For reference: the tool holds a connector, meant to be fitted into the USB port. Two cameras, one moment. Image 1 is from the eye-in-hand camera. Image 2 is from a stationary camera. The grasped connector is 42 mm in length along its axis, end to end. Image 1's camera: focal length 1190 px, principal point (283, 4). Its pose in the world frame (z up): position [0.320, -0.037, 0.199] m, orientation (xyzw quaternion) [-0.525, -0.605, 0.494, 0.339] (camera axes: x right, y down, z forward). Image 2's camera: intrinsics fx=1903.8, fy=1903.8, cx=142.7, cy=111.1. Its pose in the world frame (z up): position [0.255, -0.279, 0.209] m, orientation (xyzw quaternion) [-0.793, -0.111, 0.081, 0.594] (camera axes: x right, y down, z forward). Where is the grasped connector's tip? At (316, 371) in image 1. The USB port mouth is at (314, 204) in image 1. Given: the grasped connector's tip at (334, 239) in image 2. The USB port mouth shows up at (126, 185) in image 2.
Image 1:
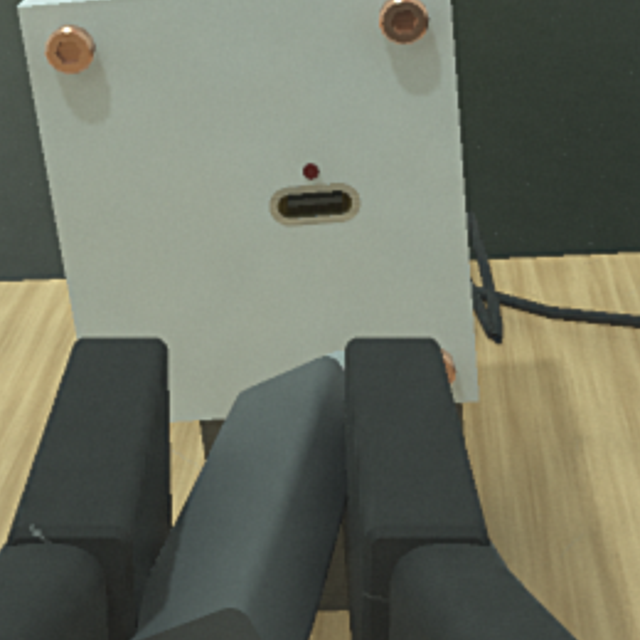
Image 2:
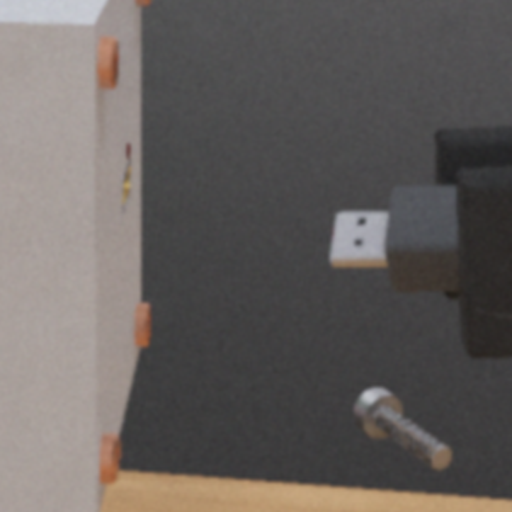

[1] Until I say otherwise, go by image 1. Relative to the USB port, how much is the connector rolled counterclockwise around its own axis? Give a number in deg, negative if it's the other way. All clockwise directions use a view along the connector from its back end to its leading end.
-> 24

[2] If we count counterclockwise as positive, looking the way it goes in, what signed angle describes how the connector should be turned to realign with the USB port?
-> -24°

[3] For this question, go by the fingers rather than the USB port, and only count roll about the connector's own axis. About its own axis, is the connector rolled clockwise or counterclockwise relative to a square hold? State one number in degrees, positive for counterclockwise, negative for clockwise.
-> 30

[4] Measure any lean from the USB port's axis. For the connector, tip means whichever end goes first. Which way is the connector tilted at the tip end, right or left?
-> Right

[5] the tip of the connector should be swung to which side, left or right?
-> left

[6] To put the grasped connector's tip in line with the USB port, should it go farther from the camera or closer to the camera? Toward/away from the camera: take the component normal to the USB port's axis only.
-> Closer

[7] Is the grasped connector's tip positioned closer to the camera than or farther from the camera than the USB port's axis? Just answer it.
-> Farther

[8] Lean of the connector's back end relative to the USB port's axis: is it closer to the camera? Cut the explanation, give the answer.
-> Yes

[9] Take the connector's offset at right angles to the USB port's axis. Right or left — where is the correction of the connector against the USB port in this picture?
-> Left

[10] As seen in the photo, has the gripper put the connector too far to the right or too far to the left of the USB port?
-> It has put it too far to the right.
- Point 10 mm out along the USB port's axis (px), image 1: (313, 244)
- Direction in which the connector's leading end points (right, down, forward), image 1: [0.21, -0.19, 0.96]
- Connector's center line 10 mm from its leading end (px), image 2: (416, 238)
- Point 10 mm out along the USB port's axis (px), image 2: (208, 188)
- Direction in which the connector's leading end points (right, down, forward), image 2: [-0.96, 0.03, 0.27]
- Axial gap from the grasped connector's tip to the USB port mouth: 25.3 mm
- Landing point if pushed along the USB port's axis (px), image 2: (126, 232)
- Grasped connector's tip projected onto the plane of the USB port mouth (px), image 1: (320, 249)
